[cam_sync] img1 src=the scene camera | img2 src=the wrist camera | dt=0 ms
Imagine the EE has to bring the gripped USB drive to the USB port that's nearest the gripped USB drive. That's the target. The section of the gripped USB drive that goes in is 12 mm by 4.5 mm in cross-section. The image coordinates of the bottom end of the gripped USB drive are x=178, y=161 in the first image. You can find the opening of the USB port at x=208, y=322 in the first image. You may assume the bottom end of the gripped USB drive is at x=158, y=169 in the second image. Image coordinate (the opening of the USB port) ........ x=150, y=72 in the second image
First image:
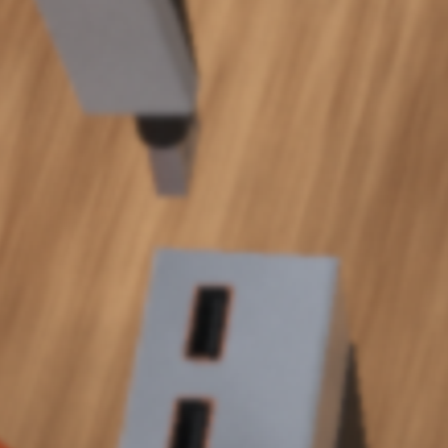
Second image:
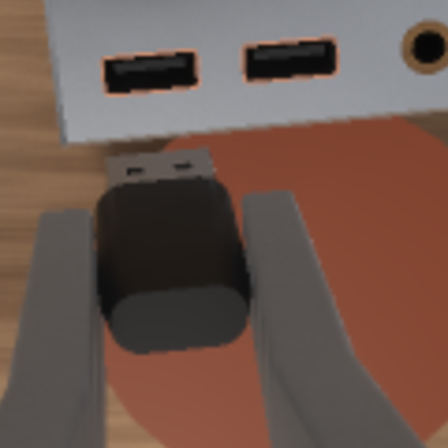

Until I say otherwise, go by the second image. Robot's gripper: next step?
It's lined up and straight, so push it straight in.

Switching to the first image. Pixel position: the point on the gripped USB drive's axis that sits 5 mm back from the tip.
x=174, y=138

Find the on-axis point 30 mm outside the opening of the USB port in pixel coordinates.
x=186, y=193

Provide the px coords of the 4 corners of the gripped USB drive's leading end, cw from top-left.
x=168, y=124, x=201, y=126, x=188, y=198, x=155, y=197

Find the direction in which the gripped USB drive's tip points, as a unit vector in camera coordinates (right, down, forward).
[0.04, 0.60, 0.80]

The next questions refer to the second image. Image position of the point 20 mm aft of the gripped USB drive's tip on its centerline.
x=167, y=237

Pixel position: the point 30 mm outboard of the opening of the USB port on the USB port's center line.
x=156, y=147

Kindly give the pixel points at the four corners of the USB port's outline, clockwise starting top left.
x=102, y=59, x=194, y=51, x=197, y=86, x=106, y=94

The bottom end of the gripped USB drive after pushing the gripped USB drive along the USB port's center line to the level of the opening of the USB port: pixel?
x=150, y=74

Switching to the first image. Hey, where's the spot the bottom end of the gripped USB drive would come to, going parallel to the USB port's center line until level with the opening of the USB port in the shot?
x=207, y=322
